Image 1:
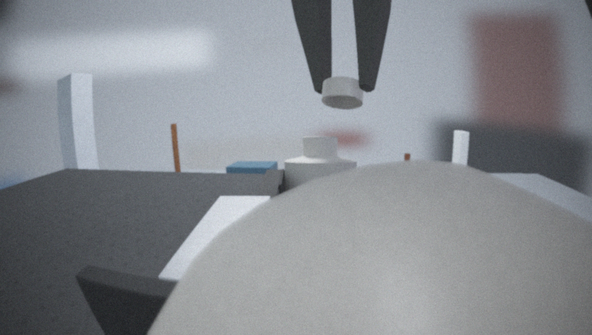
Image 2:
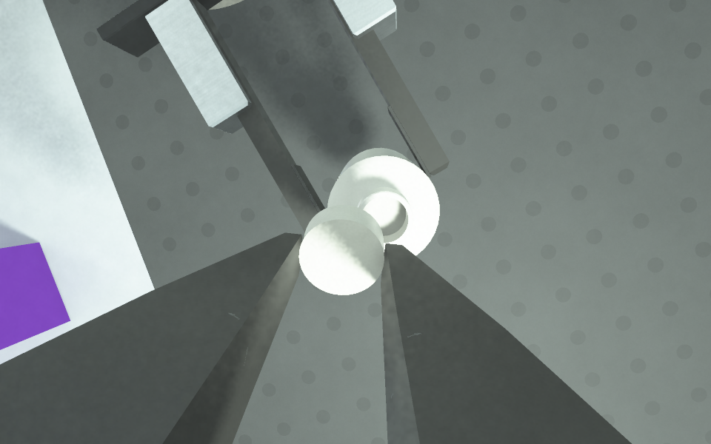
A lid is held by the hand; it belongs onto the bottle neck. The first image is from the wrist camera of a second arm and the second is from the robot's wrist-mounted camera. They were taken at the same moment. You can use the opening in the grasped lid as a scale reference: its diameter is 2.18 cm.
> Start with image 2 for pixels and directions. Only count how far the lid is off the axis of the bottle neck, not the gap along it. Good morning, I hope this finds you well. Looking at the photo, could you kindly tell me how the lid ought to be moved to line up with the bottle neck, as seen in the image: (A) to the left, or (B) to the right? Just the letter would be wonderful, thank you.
B
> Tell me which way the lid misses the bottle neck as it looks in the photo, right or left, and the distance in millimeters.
Left, 13.6 millimeters
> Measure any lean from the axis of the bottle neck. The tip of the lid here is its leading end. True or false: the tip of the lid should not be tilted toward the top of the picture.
True
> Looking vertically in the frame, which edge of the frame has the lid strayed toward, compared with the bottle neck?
The bottom edge
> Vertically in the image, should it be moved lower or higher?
Higher
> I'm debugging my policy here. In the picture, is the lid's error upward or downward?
Downward
